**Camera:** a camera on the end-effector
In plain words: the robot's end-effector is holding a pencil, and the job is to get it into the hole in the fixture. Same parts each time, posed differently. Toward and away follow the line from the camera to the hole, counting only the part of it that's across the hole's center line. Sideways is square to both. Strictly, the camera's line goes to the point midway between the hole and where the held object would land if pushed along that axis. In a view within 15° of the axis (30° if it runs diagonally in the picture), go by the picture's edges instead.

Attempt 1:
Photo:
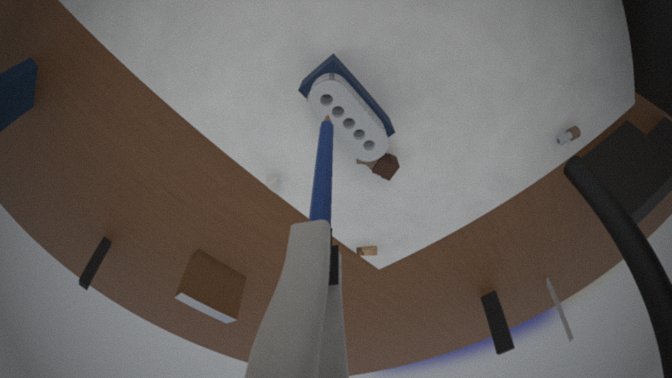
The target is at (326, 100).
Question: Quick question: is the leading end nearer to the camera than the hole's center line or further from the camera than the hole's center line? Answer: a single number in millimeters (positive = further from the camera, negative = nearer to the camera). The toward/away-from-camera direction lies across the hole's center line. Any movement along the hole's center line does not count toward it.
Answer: 9.7
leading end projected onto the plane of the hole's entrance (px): (328, 110)
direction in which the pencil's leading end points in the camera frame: [0.00, -0.63, 0.77]

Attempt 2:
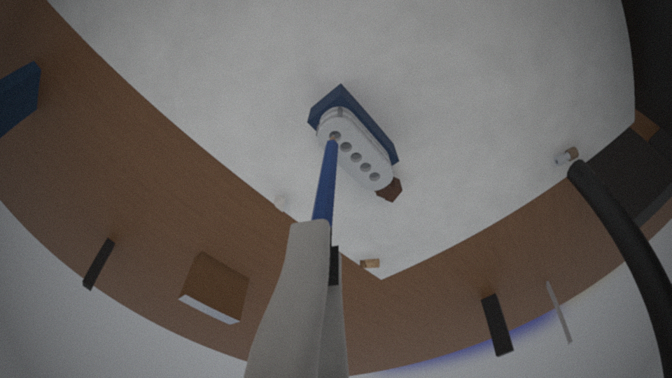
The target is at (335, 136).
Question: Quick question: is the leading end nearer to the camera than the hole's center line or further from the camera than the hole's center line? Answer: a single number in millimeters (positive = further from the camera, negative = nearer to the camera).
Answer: -3.2
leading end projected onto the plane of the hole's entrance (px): (333, 133)
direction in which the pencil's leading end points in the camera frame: [0.04, -0.52, 0.86]

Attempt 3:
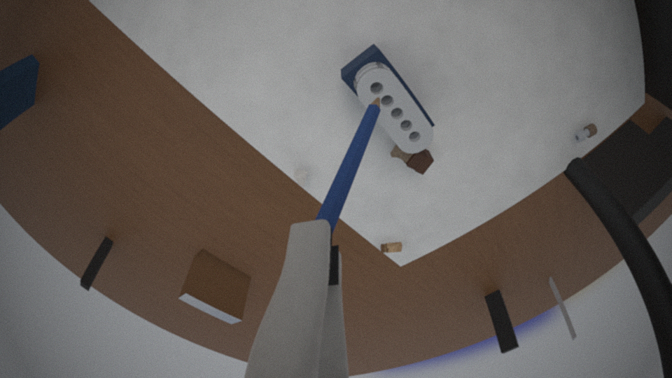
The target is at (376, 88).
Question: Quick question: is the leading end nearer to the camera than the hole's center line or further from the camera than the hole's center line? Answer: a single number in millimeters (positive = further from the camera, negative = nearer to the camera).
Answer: 2.0
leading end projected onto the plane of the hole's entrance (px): (377, 90)
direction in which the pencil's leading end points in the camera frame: [0.31, -0.71, 0.63]

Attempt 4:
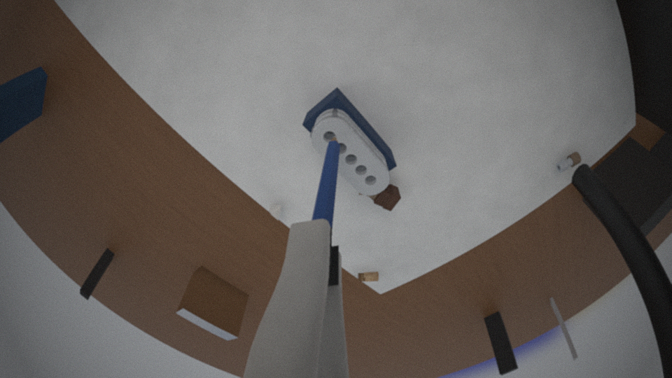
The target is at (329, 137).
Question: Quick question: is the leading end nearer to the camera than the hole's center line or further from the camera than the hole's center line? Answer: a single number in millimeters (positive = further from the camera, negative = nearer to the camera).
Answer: -1.3
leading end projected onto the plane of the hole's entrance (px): (335, 136)
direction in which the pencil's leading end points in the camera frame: [0.05, -0.51, 0.86]

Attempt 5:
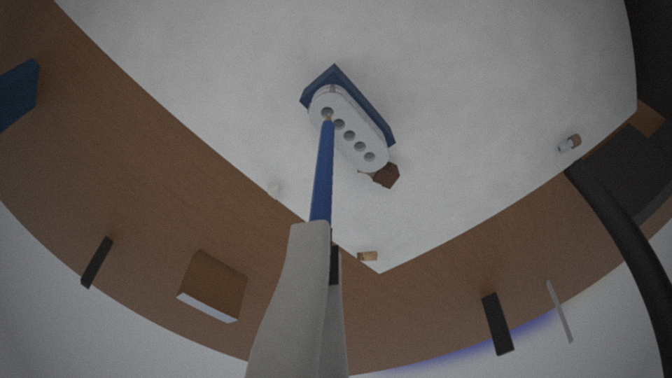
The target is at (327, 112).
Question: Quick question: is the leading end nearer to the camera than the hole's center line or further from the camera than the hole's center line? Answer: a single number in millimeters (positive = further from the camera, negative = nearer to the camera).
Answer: -0.7
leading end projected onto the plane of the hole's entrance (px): (329, 112)
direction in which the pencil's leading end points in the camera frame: [0.01, -0.64, 0.77]

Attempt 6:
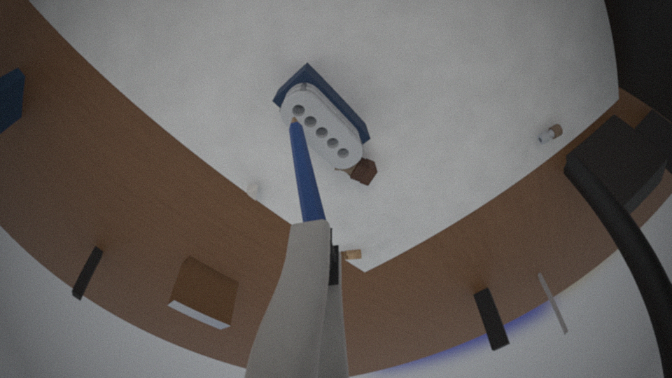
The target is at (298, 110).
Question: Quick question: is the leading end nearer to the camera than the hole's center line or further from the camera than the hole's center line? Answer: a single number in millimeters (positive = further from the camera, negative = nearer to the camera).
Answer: 1.9
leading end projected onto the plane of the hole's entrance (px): (294, 111)
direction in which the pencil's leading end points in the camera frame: [-0.21, -0.62, 0.76]

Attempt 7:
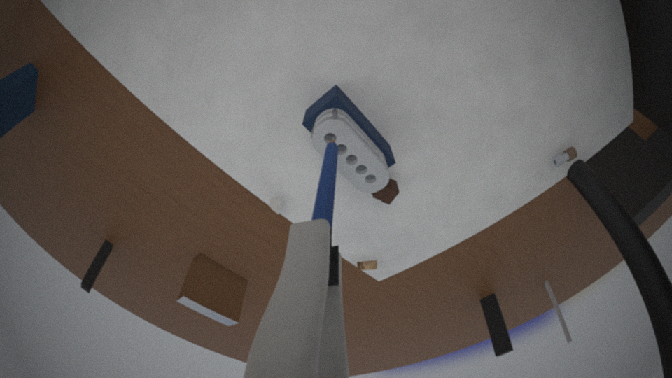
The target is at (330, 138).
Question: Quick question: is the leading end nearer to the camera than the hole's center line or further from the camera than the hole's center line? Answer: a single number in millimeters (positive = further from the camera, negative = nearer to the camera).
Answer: -1.2
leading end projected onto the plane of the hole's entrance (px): (333, 137)
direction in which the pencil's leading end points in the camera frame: [0.04, -0.50, 0.86]
